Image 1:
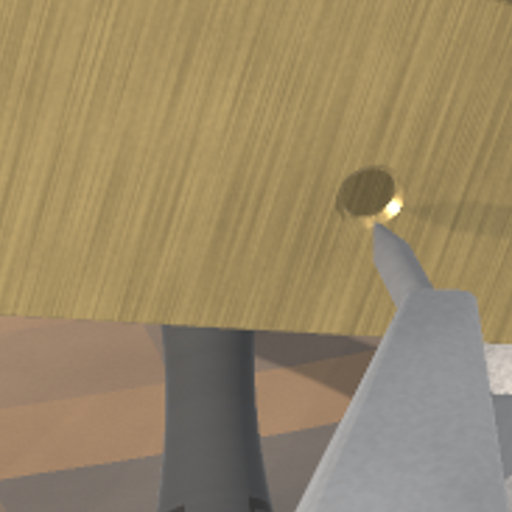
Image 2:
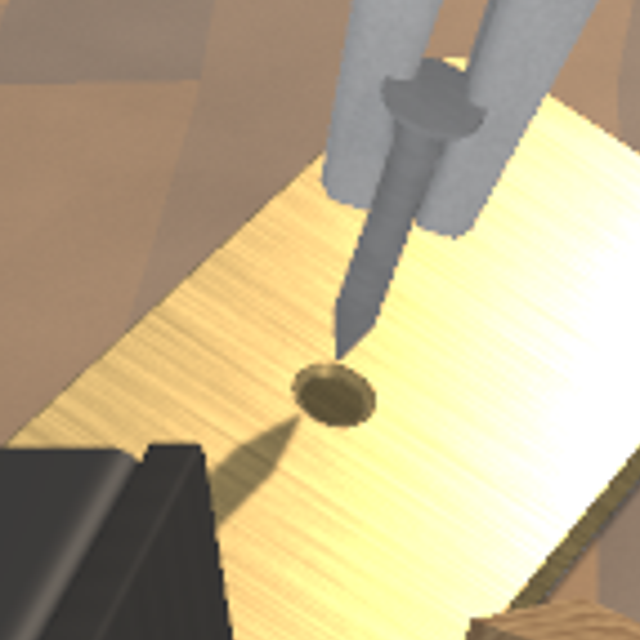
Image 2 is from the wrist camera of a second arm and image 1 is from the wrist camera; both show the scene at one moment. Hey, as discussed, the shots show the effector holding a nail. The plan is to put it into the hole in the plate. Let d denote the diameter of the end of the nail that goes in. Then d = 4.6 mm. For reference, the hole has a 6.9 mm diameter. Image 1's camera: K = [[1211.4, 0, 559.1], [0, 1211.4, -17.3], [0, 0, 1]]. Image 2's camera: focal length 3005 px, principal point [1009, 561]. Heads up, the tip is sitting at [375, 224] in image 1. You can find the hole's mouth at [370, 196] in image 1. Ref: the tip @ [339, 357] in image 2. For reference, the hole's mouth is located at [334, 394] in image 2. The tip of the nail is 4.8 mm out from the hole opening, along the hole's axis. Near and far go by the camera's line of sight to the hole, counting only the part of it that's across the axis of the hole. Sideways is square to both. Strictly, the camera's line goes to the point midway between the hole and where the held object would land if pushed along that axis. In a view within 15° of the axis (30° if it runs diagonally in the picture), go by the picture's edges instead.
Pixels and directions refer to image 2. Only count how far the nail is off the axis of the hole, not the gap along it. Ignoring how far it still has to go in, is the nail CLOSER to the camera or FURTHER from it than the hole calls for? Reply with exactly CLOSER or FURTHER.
FURTHER
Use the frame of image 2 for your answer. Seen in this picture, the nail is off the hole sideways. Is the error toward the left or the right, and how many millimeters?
Toward the left, 0.9 mm
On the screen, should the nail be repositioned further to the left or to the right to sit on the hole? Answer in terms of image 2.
It should be repositioned further to the right.
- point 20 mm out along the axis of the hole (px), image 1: [420, 287]
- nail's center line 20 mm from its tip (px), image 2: [386, 230]
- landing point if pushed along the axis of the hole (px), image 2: [328, 386]
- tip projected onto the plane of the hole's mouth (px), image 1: [364, 203]
